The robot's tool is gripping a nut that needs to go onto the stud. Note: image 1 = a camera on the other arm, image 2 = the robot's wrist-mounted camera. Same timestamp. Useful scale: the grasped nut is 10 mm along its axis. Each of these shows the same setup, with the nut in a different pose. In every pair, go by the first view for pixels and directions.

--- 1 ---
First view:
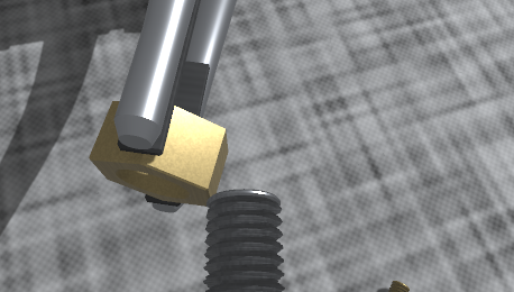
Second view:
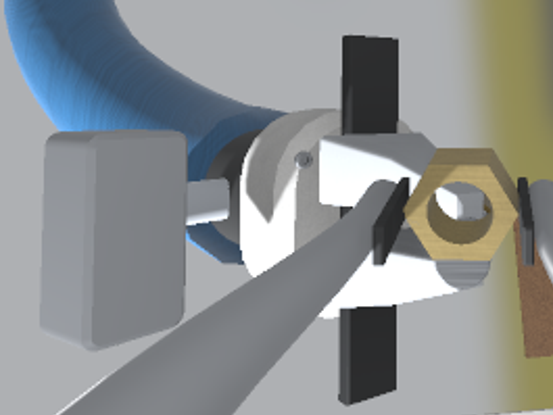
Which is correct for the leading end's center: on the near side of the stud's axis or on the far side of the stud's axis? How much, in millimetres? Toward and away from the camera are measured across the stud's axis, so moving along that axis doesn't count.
2 mm to the far side
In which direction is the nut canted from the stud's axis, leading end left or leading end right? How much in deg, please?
15° left
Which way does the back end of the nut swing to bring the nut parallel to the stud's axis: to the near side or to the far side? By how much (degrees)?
6° to the far side
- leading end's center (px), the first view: (152, 184)
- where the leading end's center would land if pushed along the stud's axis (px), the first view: (151, 202)

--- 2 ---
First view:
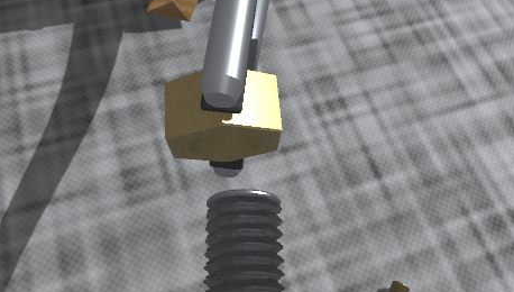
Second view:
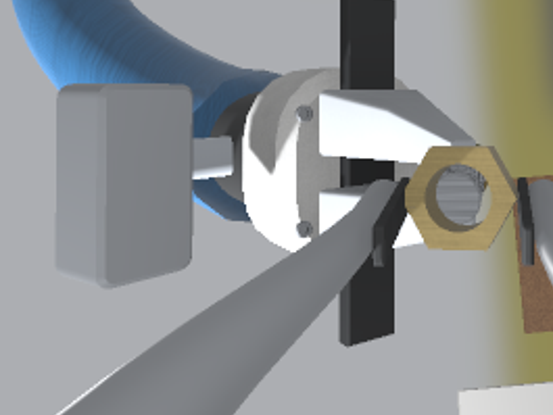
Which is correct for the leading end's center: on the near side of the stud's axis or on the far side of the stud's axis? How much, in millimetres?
3 mm to the far side
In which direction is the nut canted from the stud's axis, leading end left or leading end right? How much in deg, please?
4° right
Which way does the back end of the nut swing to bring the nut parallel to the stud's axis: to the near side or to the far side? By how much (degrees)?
6° to the far side
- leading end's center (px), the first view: (224, 145)
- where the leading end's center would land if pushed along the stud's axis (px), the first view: (223, 206)

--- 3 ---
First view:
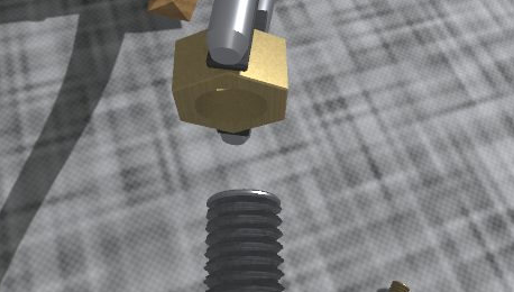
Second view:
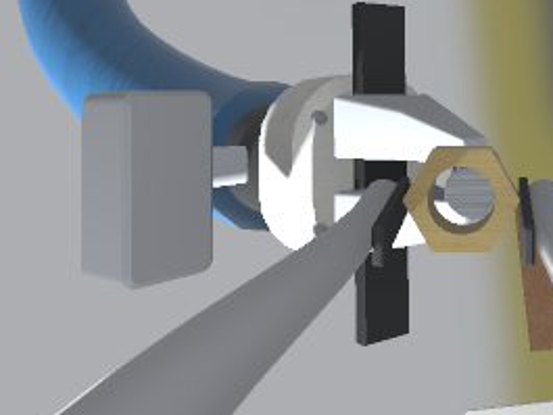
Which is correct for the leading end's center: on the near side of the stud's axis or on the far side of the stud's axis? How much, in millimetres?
0 mm
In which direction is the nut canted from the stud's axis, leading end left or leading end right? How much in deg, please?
0°
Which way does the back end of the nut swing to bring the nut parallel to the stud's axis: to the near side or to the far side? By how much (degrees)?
0°
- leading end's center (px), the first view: (231, 106)
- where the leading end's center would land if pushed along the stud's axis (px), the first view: (229, 200)
